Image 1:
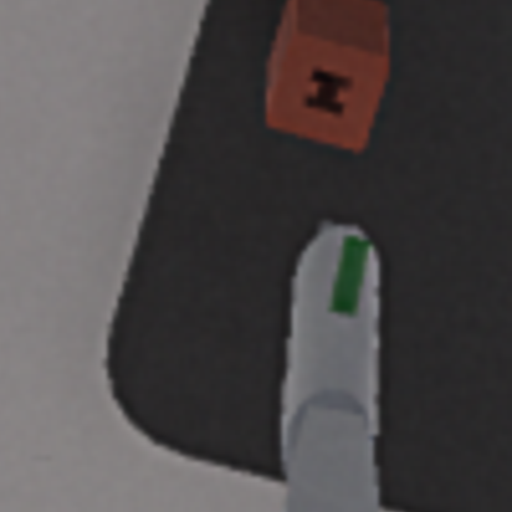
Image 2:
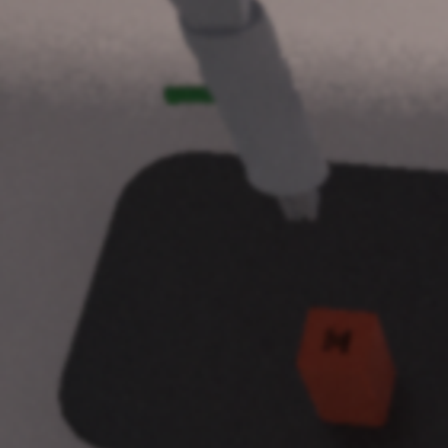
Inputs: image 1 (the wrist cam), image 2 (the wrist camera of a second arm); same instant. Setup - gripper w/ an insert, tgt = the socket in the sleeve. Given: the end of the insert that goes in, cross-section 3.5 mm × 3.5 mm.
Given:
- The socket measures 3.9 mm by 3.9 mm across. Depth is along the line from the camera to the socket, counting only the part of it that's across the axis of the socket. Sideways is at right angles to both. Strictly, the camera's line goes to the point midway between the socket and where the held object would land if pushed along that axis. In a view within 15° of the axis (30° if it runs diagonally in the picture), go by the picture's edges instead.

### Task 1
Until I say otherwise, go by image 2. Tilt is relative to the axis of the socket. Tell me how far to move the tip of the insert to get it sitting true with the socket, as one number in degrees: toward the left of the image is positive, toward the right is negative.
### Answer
2°
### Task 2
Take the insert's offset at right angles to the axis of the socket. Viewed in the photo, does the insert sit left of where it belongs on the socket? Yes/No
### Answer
No
